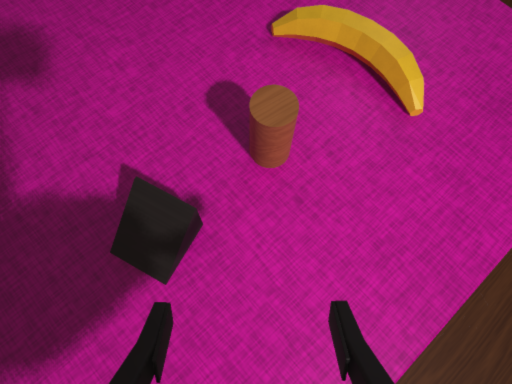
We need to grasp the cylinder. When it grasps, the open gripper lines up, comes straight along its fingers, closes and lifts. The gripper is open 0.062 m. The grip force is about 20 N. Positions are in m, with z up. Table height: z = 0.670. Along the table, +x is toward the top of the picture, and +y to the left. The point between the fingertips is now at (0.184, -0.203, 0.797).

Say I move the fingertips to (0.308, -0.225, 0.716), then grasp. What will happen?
It slips out as the fingers close.

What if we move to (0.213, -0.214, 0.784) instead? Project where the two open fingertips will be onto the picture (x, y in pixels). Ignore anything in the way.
(206, 246) and (342, 245)

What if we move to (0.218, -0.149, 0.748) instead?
(96, 252) and (209, 252)

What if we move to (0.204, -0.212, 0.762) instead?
(207, 273) and (330, 272)

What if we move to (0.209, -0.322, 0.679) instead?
(373, 283) and (458, 282)

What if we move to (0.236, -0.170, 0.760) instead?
(131, 214) and (246, 213)

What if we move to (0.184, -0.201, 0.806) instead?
(160, 311) and (327, 309)

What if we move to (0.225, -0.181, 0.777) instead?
(140, 225) and (269, 224)

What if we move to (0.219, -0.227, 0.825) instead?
(230, 205) and (402, 204)
